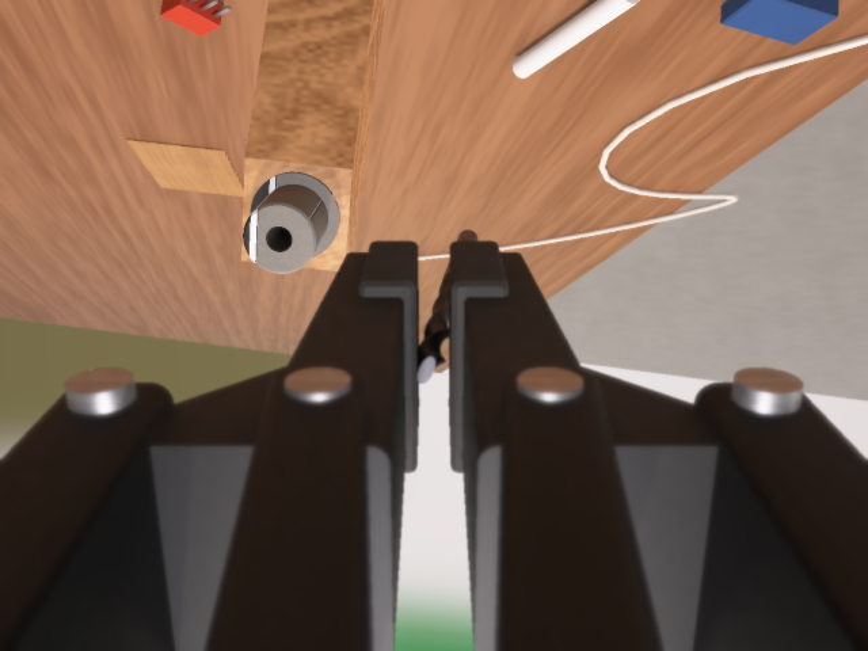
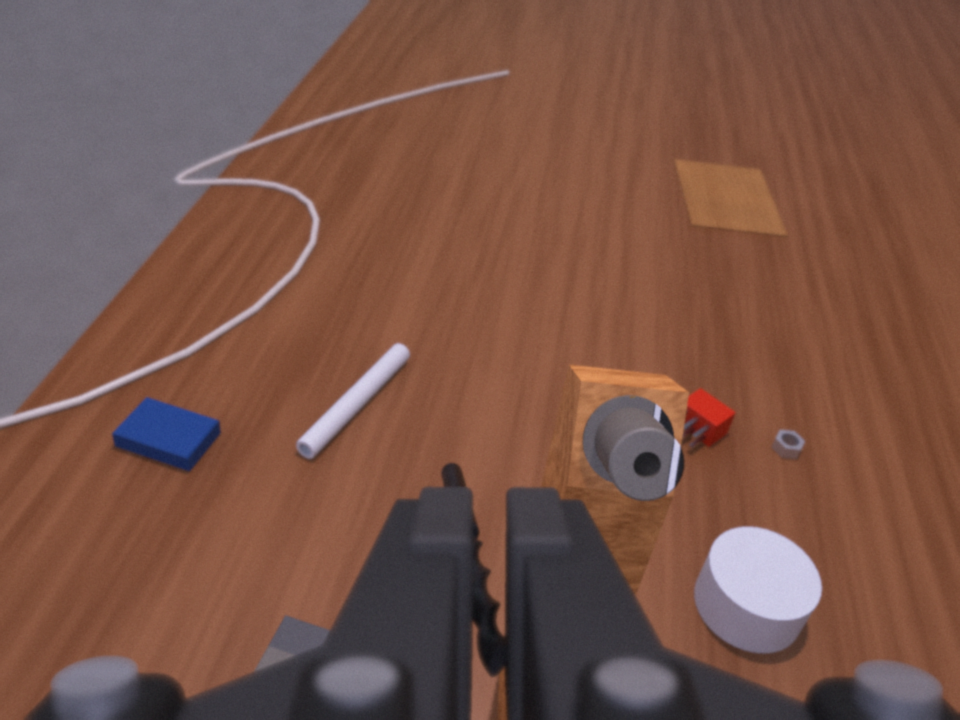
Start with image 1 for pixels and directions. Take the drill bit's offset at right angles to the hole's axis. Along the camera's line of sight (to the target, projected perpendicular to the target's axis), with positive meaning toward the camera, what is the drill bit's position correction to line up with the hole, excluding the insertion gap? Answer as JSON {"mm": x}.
{"mm": -10.9}

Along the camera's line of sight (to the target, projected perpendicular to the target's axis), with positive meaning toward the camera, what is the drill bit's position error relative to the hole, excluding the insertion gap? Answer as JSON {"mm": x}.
{"mm": 10.9}

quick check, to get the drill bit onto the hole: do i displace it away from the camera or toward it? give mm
away from the camera, 10.9 mm

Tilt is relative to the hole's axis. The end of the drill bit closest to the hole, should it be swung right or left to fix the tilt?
It should be swung left.

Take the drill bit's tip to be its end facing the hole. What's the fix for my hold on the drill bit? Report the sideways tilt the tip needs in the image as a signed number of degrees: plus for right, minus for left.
-5°

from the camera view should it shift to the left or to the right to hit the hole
to the left

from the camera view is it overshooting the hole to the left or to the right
to the right
